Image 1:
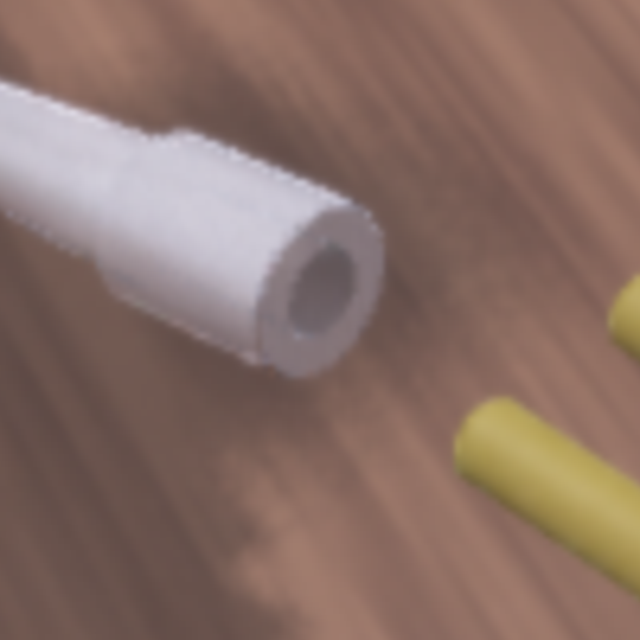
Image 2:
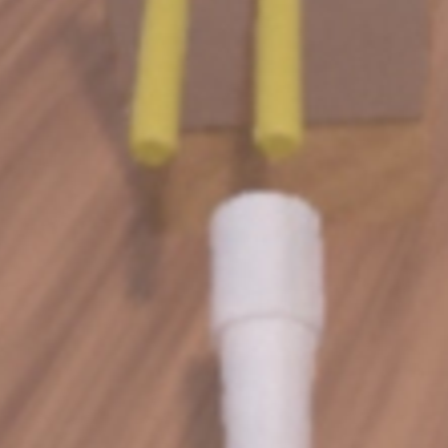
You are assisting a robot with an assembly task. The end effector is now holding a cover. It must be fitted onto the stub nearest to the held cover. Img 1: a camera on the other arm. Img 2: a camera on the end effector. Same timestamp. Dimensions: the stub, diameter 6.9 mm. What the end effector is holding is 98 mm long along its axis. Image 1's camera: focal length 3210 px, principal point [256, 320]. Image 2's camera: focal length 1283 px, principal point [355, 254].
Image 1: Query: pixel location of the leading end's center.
[322, 292]
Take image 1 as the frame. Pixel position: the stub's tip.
[474, 430]
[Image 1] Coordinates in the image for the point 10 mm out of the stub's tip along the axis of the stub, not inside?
[373, 362]
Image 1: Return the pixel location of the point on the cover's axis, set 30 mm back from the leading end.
[57, 170]
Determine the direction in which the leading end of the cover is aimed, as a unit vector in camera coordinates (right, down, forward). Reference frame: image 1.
[0.71, 0.34, -0.62]
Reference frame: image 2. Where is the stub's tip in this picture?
[278, 146]
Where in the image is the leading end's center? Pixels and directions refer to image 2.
[265, 221]
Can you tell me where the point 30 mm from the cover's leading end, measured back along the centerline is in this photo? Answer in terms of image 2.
[267, 428]
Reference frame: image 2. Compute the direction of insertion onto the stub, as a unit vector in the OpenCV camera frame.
[-0.04, -0.73, 0.69]
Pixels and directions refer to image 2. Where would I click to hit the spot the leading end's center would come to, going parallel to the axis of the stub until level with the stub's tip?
[266, 139]
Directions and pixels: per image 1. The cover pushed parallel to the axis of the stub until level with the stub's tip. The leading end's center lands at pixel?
[490, 405]
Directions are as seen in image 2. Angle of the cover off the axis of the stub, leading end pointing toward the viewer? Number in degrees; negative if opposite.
13
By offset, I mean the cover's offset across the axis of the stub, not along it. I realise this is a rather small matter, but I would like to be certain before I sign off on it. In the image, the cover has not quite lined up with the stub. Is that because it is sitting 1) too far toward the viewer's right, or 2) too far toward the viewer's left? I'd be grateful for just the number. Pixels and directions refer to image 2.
2
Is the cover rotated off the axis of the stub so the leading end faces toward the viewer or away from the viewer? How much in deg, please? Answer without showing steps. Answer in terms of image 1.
toward, 10°
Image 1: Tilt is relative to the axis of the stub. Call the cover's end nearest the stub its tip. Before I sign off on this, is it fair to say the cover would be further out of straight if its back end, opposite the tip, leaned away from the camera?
Yes
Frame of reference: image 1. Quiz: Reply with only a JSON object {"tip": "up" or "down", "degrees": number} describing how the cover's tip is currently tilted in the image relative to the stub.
{"tip": "up", "degrees": 7}
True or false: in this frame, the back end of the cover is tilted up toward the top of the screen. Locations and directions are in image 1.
False
